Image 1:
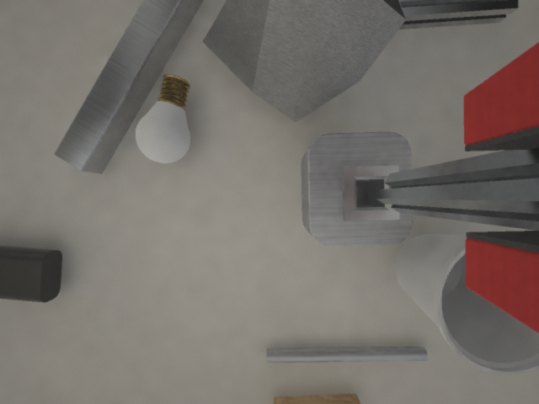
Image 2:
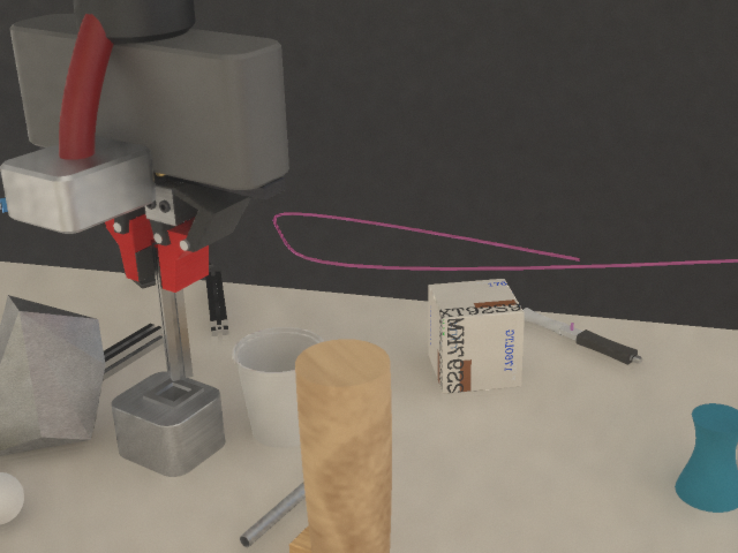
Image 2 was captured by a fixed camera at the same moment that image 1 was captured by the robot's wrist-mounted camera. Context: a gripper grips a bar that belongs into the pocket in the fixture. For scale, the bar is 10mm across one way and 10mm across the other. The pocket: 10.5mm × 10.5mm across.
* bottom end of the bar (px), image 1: (394, 193)
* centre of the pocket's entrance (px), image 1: (371, 193)
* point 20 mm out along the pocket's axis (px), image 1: (395, 192)
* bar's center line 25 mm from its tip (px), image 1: (437, 192)
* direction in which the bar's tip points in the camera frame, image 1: [0.02, -0.02, 1.00]
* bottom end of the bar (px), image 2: (180, 374)
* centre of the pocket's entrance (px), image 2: (173, 391)
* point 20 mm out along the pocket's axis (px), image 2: (168, 355)
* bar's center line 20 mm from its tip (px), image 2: (175, 337)
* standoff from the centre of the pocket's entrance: 7 mm
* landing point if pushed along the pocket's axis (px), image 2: (181, 386)
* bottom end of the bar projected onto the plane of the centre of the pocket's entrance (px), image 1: (386, 193)

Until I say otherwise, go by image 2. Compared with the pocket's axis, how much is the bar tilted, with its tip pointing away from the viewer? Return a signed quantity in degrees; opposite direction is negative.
0

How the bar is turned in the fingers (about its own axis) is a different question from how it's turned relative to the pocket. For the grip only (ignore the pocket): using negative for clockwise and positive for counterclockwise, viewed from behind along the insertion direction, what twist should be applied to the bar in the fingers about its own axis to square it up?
32°

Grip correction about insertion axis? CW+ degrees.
-32°

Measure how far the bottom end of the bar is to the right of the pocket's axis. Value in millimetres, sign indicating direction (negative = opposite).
4

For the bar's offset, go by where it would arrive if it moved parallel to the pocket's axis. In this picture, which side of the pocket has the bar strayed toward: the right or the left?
It has strayed toward the right.

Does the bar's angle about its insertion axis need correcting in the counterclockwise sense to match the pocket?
Yes.

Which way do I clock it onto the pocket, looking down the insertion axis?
Counterclockwise

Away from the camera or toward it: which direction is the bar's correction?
Toward the camera.

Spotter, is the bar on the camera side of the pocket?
No

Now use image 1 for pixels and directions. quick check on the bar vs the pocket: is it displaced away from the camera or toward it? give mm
away from the camera, 6 mm

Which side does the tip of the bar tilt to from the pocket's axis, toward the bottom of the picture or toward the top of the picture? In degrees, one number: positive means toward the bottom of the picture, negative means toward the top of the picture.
0
